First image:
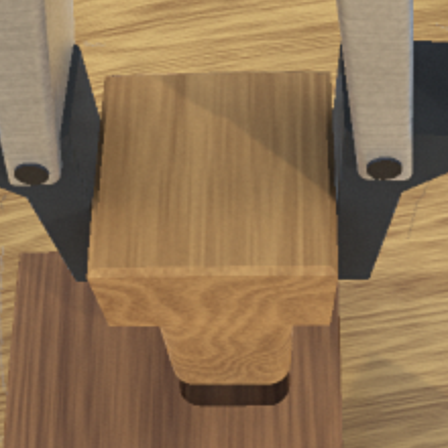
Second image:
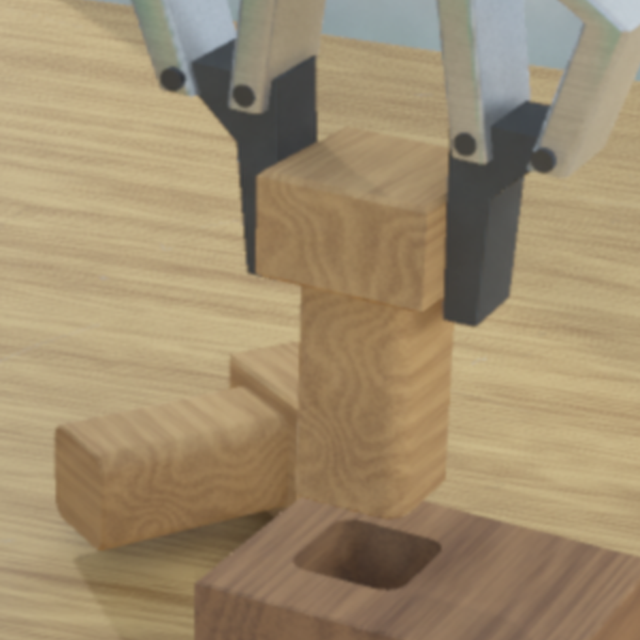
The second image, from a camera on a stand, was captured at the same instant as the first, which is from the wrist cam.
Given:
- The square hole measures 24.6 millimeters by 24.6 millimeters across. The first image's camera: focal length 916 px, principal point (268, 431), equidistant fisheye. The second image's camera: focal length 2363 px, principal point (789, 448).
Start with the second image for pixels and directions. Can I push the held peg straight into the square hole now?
Yes. It's lined up and straight, so push it straight in.
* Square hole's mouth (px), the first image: (234, 353)
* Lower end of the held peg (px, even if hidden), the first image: (232, 329)
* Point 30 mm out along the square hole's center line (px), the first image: (228, 303)
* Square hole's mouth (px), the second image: (368, 553)
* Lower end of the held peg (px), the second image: (371, 485)
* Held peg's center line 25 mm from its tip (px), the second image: (375, 371)
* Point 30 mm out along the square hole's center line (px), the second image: (374, 420)
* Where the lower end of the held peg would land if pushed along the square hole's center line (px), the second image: (368, 553)
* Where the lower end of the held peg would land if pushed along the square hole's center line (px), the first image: (234, 353)

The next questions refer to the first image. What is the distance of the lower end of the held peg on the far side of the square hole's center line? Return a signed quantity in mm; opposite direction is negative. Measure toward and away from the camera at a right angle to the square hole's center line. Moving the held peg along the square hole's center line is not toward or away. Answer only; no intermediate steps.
0
